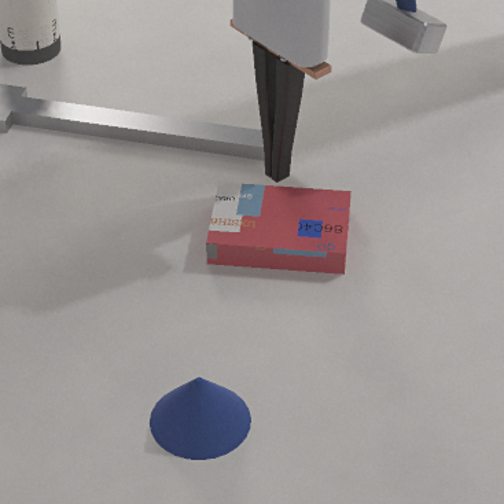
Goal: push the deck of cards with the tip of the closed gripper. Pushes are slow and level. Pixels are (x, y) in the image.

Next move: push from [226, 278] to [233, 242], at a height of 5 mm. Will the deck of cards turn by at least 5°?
Yes

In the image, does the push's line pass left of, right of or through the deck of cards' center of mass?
Left of it

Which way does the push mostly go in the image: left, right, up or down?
up
